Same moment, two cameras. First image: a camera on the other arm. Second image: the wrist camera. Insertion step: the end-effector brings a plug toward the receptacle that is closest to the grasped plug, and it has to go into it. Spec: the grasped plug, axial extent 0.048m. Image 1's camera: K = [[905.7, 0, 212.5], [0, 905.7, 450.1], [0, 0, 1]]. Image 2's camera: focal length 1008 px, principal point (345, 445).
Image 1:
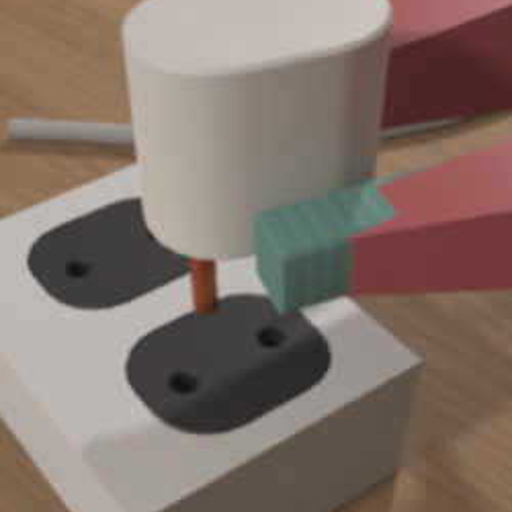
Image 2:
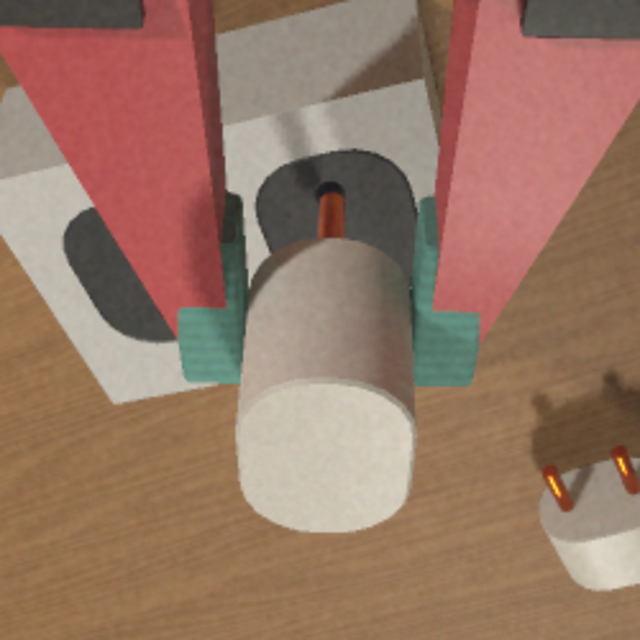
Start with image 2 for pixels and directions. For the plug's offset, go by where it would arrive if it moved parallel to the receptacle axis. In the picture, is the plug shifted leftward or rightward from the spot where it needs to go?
It's shifted leftward.
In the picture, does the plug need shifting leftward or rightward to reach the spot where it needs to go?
It needs shifting rightward.
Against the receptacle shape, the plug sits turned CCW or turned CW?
CW
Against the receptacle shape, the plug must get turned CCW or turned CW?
CCW
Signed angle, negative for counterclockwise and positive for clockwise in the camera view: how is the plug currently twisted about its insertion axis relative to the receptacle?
16°
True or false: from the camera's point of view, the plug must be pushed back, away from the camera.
True
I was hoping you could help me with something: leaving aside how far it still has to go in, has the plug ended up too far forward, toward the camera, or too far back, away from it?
forward
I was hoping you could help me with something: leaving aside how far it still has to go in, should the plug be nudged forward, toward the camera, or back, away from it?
back
